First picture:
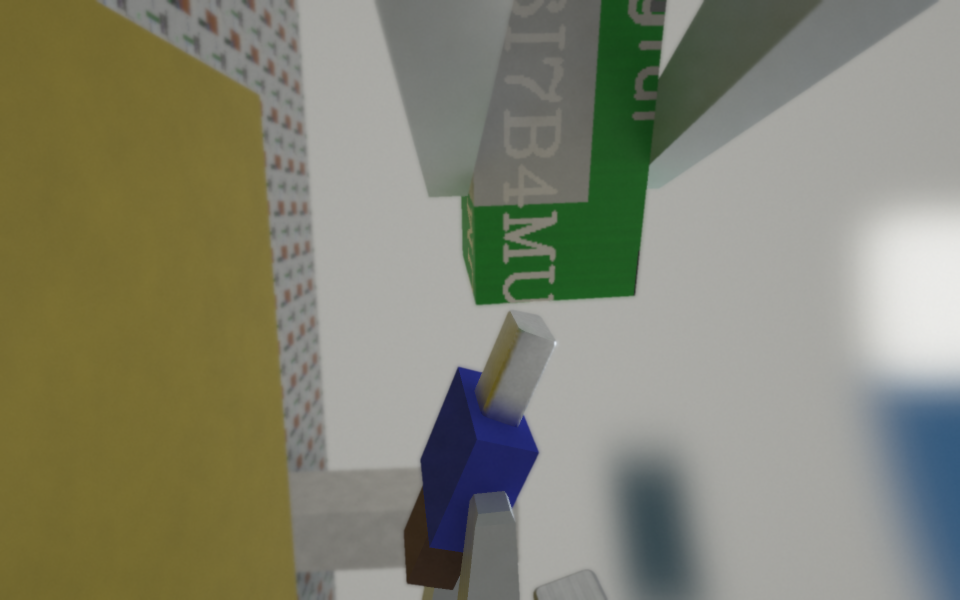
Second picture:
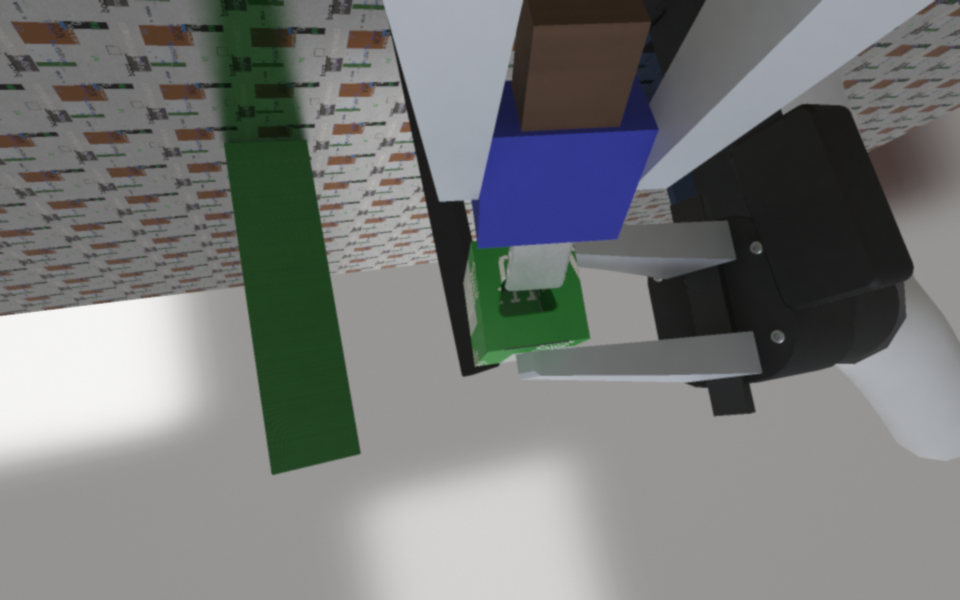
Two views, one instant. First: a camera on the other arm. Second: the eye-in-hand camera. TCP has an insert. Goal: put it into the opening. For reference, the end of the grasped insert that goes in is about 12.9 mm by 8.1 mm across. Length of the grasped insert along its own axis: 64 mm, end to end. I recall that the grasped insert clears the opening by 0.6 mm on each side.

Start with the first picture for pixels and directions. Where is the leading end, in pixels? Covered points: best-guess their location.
(531, 323)
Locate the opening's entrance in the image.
(545, 271)
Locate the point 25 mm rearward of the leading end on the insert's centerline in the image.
(486, 425)
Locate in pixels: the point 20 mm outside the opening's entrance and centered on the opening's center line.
(541, 362)
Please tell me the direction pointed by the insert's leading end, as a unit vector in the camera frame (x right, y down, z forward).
[0.35, -0.88, -0.31]
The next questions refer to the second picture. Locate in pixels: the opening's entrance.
(526, 294)
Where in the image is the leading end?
(531, 275)
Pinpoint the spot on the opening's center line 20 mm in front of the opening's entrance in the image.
(540, 276)
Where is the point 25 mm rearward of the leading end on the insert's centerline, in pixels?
(545, 200)
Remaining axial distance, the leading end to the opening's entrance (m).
0.0110 m
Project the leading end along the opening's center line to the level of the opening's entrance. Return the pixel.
(524, 285)
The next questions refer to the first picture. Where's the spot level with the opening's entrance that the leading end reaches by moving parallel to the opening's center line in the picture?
(533, 272)
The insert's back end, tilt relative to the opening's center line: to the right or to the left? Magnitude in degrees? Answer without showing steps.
21° left
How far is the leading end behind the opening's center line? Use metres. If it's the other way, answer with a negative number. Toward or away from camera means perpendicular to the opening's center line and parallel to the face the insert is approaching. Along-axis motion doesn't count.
-0.0003
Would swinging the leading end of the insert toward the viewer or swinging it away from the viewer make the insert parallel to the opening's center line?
Toward
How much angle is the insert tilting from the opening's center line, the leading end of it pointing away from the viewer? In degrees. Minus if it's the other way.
6
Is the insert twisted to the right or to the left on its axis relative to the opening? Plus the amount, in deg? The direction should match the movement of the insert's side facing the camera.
3° right
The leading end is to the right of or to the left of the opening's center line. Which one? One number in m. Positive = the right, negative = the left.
-0.0023
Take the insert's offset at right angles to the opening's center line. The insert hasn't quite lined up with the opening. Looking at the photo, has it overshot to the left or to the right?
It has overshot to the left.
